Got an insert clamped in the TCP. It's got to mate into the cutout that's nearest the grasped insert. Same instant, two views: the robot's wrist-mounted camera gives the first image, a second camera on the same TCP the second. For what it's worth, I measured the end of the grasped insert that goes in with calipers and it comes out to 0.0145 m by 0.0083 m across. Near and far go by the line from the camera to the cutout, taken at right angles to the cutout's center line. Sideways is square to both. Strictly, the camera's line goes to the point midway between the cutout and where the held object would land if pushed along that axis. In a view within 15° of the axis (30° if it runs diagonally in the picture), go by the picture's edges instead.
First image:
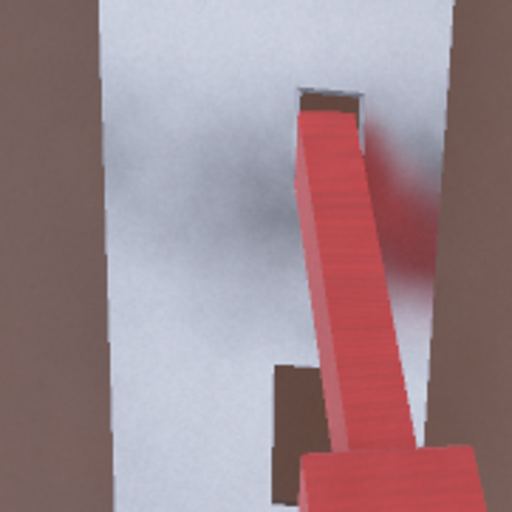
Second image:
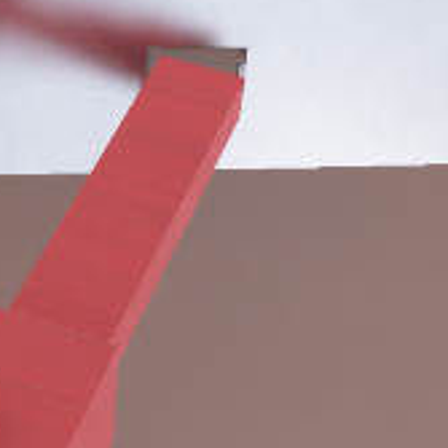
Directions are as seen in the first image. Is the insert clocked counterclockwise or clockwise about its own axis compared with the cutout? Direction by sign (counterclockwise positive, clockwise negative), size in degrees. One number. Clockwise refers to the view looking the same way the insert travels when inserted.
-1
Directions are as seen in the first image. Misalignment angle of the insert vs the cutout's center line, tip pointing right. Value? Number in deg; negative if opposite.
-8
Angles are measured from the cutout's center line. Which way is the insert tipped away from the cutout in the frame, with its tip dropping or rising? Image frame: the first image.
rising
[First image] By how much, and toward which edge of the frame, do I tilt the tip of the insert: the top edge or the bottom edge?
29° toward the bottom edge
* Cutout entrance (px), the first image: [328, 145]
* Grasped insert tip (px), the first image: [323, 150]
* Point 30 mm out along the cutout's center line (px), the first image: [309, 187]
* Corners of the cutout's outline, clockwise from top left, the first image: [300, 92], [359, 98], [355, 196], [297, 191]
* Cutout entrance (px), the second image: [195, 77]
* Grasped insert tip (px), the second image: [200, 86]
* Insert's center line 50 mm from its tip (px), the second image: [89, 289]
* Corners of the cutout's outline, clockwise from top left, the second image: [152, 52], [242, 51], [236, 100], [148, 102]
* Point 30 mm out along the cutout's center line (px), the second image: [233, 165]
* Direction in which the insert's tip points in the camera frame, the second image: [0.34, -0.69, 0.64]
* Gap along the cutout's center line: 4.3 mm
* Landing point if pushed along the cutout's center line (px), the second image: [195, 75]
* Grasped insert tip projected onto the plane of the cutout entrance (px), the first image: [326, 145]
